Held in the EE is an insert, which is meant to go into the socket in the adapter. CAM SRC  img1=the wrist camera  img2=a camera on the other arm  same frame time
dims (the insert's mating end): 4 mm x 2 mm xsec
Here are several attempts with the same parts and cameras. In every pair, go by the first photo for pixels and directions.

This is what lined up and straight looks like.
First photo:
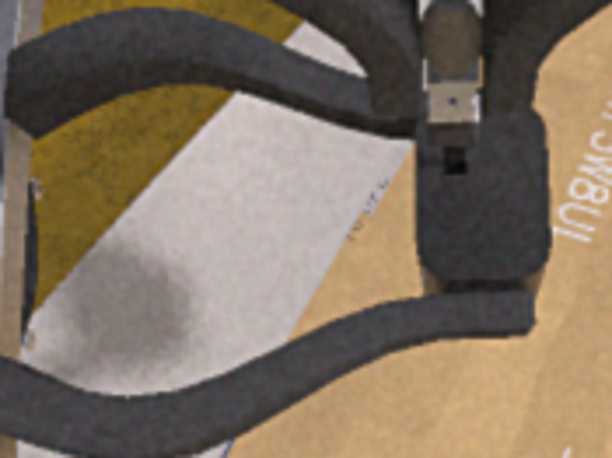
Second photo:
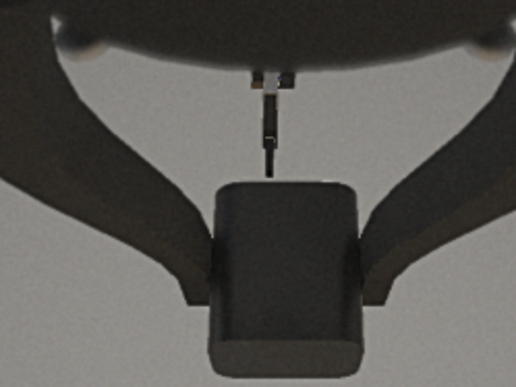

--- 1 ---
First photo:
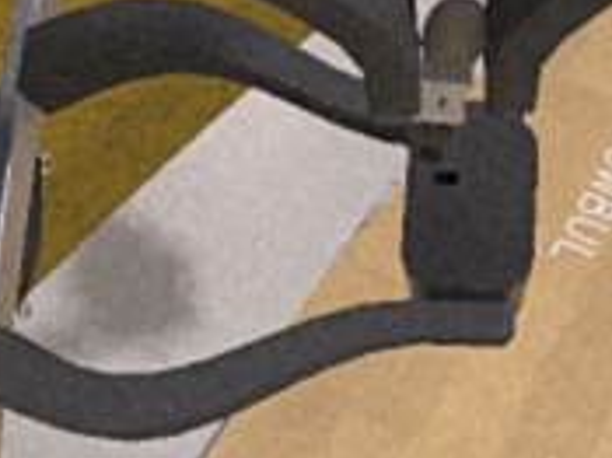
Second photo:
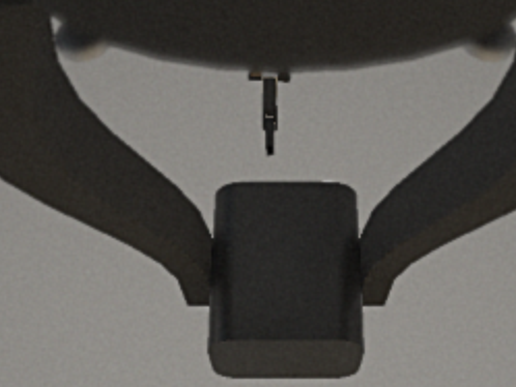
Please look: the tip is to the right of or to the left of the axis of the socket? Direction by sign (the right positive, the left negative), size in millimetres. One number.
-2.7

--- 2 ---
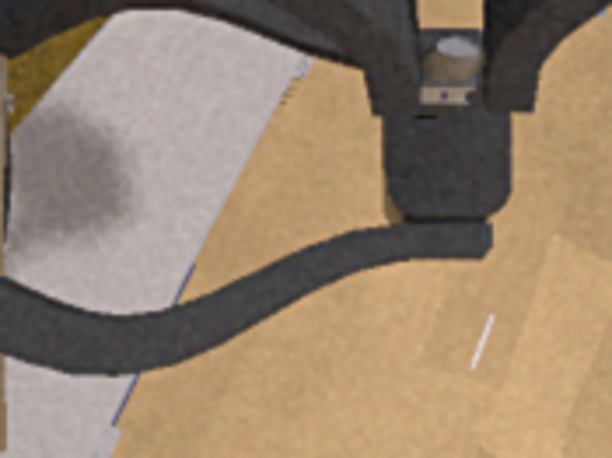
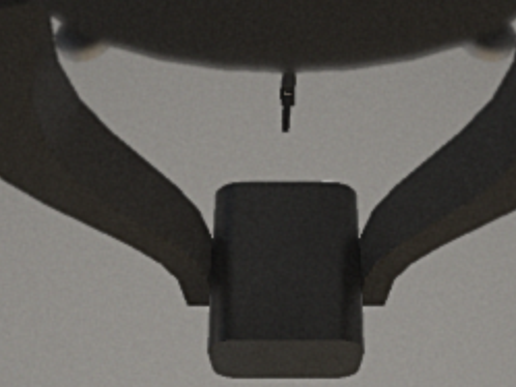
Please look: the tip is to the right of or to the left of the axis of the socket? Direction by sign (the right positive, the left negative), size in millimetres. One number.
0.3

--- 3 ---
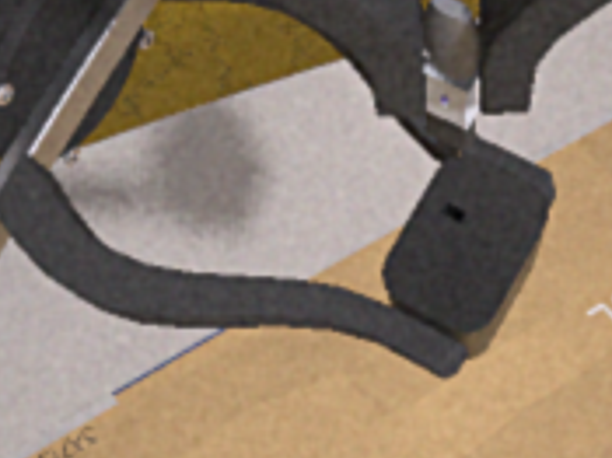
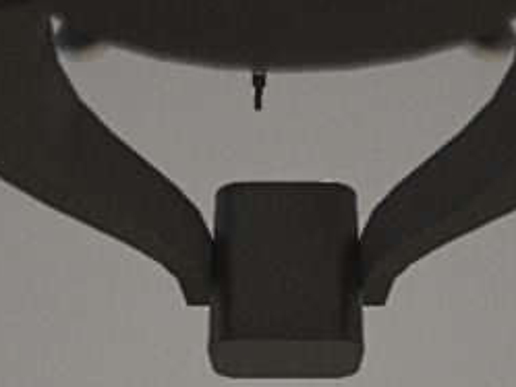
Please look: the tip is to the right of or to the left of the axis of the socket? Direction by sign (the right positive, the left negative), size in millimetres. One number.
-0.4

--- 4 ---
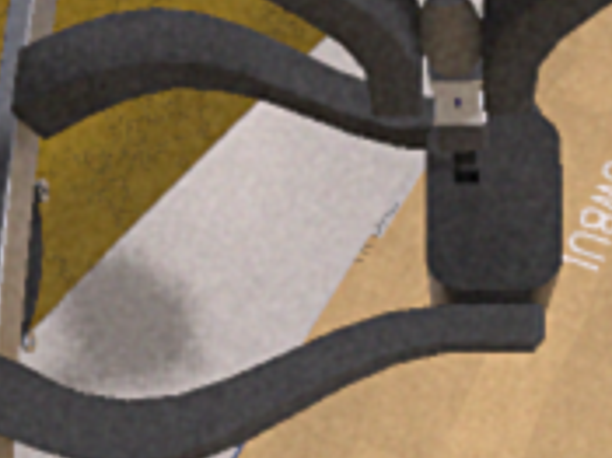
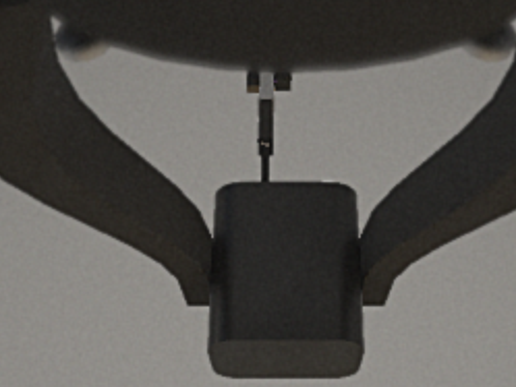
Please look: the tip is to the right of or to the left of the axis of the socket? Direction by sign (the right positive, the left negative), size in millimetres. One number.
-0.1

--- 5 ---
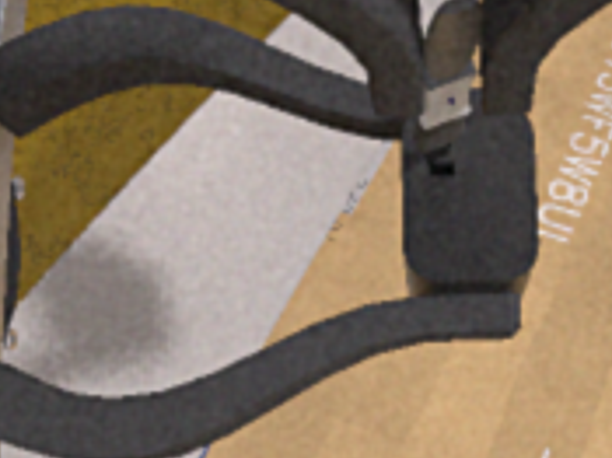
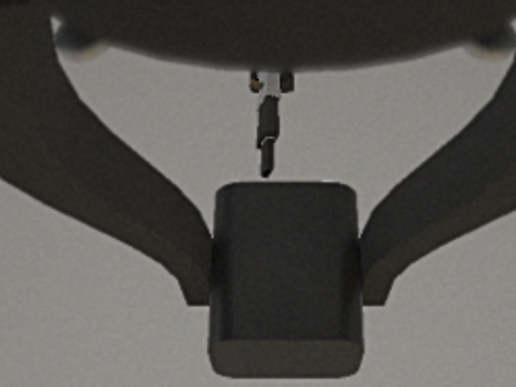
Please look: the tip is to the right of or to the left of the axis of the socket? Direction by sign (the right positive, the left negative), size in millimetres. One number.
-1.1
